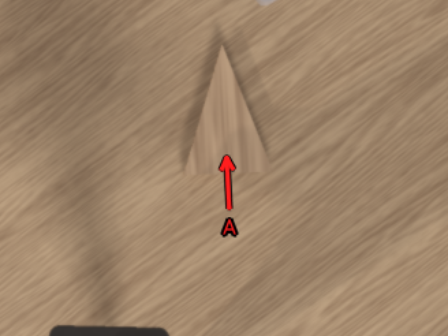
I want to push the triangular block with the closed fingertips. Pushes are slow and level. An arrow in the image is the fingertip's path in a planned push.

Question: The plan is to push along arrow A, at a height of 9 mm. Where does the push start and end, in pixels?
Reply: From [229, 207] to [226, 158]

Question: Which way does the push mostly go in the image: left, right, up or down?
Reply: up

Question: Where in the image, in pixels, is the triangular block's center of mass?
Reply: [225, 130]

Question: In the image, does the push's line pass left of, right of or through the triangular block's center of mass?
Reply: Through it

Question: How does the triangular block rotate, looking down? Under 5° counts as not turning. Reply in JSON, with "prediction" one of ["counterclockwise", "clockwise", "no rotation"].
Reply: {"prediction": "no rotation"}
